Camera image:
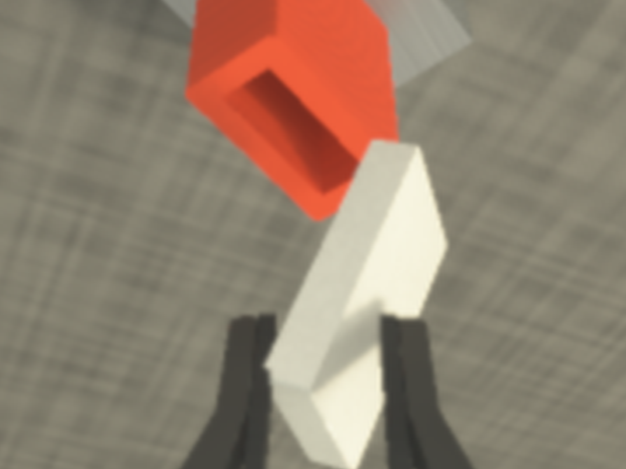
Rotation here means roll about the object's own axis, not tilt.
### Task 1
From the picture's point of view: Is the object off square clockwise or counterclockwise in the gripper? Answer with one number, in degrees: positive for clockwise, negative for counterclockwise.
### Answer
-16
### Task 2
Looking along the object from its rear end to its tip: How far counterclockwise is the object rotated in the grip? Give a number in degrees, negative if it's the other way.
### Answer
16
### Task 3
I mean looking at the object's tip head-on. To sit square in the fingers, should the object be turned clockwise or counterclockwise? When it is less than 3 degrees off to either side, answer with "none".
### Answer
Counterclockwise
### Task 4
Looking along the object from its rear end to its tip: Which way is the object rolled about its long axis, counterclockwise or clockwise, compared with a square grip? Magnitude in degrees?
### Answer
Counterclockwise, 16 degrees
